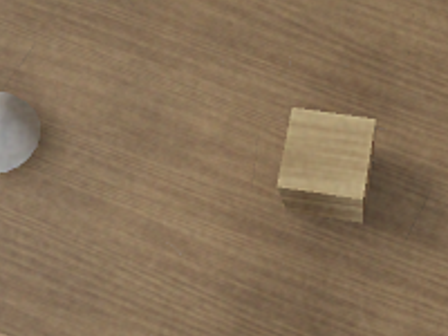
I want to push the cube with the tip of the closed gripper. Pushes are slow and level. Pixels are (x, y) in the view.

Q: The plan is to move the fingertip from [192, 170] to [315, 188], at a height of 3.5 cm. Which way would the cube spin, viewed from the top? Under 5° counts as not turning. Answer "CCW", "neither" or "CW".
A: CCW
